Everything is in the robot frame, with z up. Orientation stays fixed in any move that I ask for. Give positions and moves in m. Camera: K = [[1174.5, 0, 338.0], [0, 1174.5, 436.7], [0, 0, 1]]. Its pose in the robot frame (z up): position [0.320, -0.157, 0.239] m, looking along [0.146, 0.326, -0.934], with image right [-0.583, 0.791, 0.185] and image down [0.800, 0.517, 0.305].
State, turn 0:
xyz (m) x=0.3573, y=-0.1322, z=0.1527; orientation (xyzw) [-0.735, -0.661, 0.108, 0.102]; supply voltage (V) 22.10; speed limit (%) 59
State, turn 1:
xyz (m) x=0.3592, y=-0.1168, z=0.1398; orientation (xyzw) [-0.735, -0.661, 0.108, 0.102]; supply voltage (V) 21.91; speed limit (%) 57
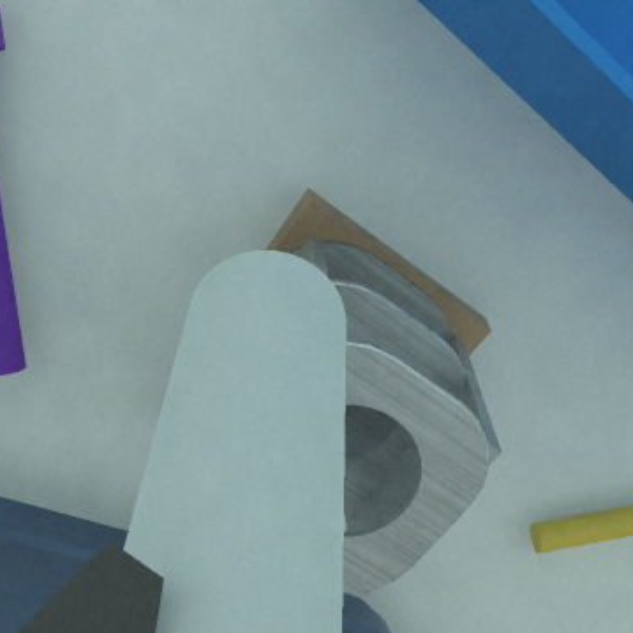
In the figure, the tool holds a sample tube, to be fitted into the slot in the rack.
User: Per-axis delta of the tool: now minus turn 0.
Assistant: x=0.0019, y=0.0154, z=-0.0129

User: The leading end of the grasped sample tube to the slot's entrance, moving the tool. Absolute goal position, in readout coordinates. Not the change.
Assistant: x=0.3748, y=-0.0874, z=0.1270

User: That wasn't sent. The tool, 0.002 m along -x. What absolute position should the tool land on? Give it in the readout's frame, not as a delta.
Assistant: x=0.3572, y=-0.1168, z=0.1398
